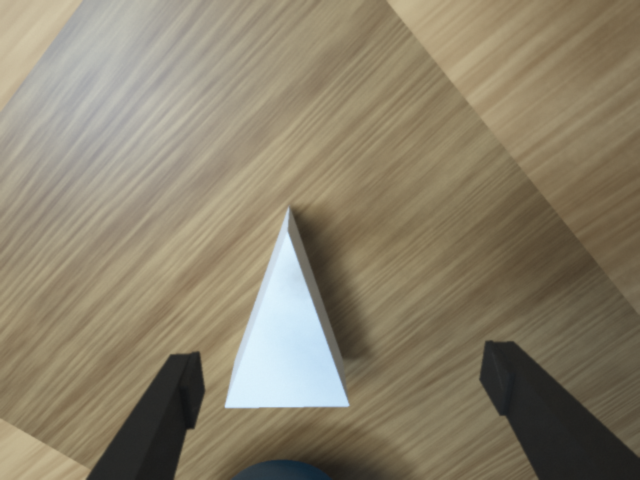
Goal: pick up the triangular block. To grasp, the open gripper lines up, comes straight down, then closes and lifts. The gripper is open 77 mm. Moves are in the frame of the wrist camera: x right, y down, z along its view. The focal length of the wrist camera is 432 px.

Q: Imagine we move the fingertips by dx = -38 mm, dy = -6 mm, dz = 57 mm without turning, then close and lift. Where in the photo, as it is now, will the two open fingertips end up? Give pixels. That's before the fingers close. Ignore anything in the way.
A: [146, 313] and [336, 307]

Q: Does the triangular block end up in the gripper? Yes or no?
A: Yes

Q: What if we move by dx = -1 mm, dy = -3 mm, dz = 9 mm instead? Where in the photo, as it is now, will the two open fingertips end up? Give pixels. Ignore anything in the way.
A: [208, 352] and [467, 342]

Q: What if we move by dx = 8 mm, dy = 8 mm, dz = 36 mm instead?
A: [253, 363] and [466, 355]

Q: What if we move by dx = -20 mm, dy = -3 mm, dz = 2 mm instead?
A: [133, 358] and [409, 347]

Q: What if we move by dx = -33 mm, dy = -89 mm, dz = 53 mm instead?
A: [156, 105] and [350, 102]

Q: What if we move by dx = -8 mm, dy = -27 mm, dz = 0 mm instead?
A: [172, 273] and [451, 264]

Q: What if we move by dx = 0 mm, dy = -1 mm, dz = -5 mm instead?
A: [199, 373] and [488, 362]

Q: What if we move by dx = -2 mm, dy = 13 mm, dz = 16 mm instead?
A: [211, 397] and [456, 387]

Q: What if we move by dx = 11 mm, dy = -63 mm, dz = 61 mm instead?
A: [269, 173] and [453, 168]
